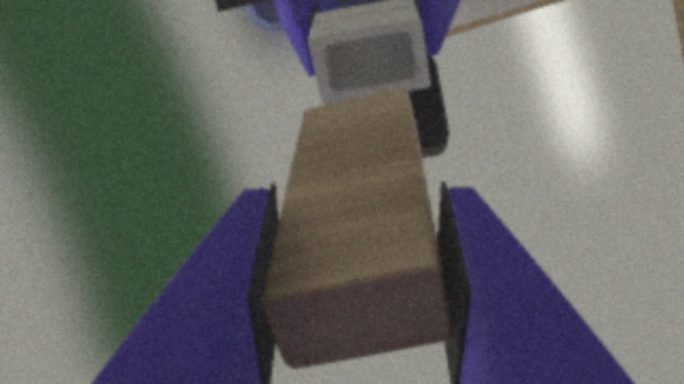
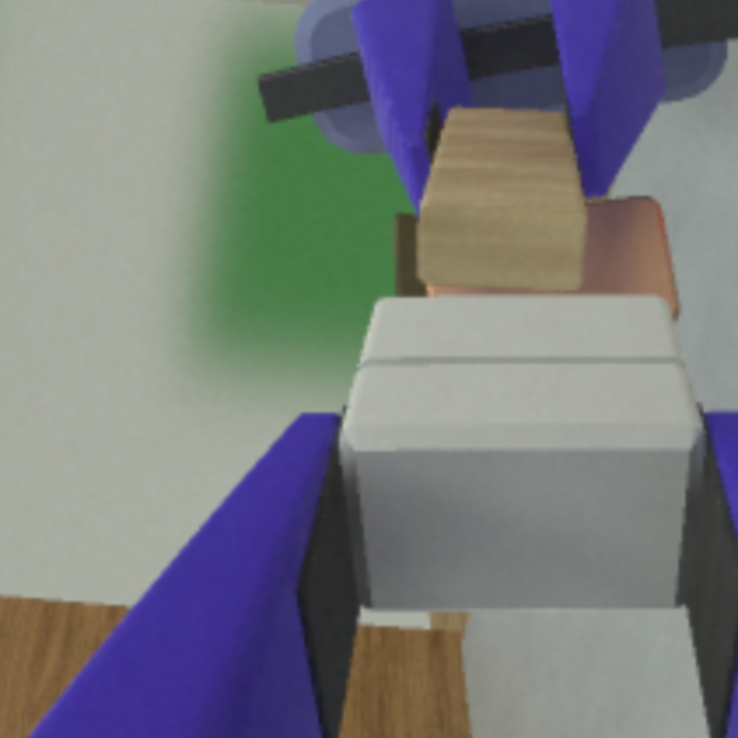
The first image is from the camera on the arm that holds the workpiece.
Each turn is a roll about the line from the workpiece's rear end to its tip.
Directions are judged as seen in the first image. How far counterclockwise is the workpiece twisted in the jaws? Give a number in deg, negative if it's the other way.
14
